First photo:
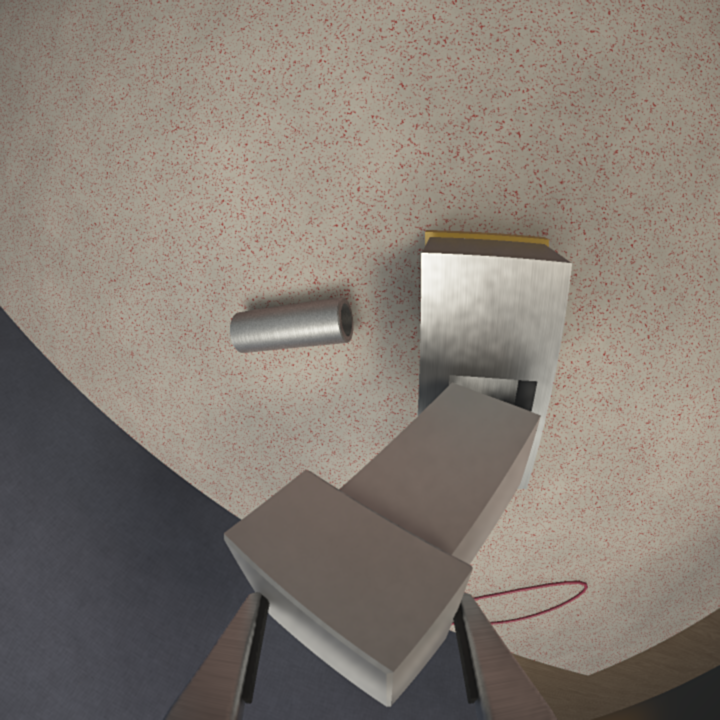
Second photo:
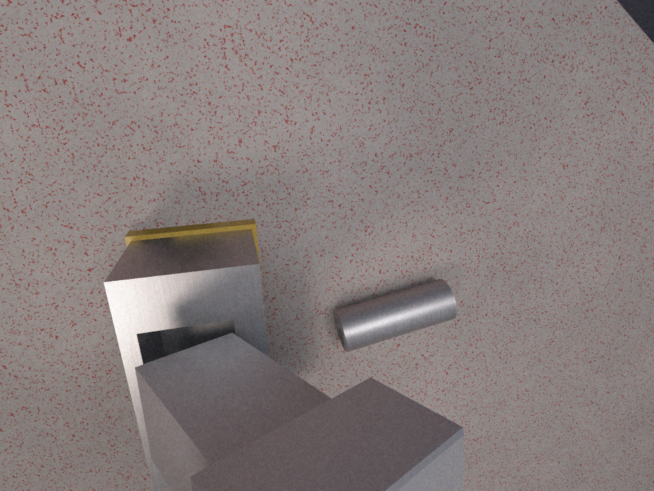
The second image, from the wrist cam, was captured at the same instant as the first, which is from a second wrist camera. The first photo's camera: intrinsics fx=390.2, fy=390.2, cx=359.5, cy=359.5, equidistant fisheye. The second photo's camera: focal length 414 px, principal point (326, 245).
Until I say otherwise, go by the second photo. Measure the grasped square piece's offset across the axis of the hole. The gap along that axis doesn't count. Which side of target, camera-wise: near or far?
Far.
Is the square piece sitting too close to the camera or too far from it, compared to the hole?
Too far
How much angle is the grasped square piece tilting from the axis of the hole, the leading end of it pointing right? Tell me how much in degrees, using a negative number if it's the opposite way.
-25
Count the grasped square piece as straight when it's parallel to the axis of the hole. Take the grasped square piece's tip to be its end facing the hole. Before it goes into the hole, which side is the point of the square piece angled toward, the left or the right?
It's angled toward the left.
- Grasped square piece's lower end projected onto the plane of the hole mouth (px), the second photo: (195, 368)
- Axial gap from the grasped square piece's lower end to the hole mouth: 17 mm
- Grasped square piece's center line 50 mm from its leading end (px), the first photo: (428, 512)
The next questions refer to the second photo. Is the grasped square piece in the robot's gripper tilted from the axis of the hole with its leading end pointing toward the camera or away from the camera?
Away
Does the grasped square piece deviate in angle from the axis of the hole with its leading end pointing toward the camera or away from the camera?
Away
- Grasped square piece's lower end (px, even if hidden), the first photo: (489, 434)
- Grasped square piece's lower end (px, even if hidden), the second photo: (192, 392)
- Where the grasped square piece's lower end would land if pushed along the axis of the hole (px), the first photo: (487, 413)
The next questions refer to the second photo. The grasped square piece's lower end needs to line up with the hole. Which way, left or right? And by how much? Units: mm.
Left, 1 mm
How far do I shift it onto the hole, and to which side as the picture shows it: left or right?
1 mm to the left
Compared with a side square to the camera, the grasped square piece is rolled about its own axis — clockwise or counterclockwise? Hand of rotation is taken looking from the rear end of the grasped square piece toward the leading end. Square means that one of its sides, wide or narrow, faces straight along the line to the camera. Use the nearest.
Clockwise
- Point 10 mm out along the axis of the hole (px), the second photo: (191, 379)
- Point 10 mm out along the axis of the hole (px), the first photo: (489, 428)
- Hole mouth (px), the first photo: (488, 416)
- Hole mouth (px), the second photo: (192, 365)
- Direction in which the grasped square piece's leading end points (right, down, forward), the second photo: [-0.64, -0.15, 0.75]
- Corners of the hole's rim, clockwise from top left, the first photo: (449, 375), (537, 381), (522, 452), (443, 447)
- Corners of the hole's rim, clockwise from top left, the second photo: (136, 333), (233, 319), (243, 394), (153, 410)
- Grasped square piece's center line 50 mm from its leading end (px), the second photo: (253, 455)
